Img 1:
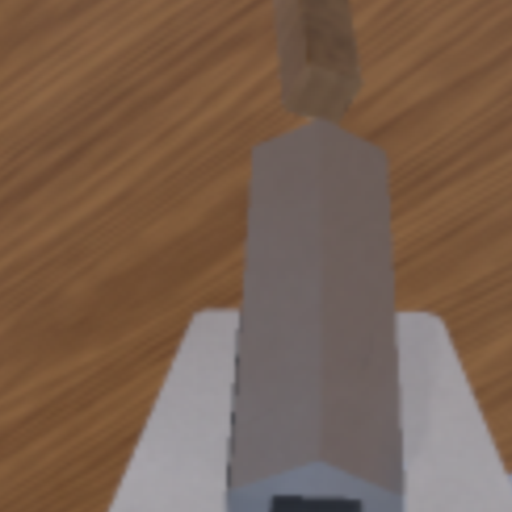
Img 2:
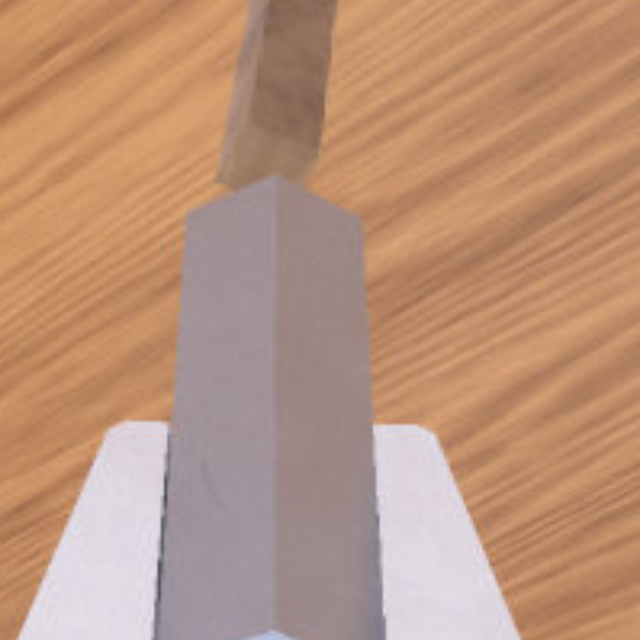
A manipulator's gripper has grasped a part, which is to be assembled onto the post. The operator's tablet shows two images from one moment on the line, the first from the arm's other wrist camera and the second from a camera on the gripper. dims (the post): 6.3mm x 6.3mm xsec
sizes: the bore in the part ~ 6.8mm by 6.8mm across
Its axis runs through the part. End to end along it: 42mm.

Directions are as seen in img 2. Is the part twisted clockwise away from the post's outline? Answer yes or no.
No
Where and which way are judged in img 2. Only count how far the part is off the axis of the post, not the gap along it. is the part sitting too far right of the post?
yes
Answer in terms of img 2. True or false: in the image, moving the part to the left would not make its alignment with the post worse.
True
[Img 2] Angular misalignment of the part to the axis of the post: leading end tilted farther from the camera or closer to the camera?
Closer
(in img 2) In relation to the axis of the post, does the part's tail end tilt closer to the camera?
No
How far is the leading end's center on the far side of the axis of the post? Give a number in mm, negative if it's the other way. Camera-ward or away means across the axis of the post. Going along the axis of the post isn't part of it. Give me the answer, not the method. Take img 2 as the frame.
-0.7
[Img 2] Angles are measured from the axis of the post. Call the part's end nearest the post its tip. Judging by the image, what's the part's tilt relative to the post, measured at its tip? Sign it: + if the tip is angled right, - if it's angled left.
-5°
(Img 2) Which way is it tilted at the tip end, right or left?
left
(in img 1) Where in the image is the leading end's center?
(317, 177)
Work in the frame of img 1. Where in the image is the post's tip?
(322, 100)
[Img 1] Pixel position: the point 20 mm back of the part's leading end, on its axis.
(316, 318)
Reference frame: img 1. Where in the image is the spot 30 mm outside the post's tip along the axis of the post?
(348, 307)
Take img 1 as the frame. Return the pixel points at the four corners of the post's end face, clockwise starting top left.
(311, 72), (358, 89), (334, 127), (288, 111)
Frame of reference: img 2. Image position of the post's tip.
(266, 173)
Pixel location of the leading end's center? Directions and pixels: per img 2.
(271, 253)
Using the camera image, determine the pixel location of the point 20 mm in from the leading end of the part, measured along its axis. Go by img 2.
(270, 441)
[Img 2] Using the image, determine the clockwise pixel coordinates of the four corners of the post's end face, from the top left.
(251, 133), (312, 162), (281, 211), (221, 184)
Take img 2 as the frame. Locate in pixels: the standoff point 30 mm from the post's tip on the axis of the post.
(228, 418)
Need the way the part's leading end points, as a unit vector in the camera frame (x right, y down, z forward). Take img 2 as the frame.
[0.06, -0.62, 0.78]
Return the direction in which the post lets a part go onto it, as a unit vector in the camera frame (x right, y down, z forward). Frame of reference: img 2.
[0.14, -0.58, 0.80]
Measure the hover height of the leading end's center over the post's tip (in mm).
11.7
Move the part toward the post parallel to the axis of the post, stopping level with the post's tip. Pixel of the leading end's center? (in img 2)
(283, 167)
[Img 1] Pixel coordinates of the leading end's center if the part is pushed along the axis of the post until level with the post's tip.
(309, 105)
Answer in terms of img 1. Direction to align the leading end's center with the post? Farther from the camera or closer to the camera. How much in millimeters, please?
0.4 mm closer
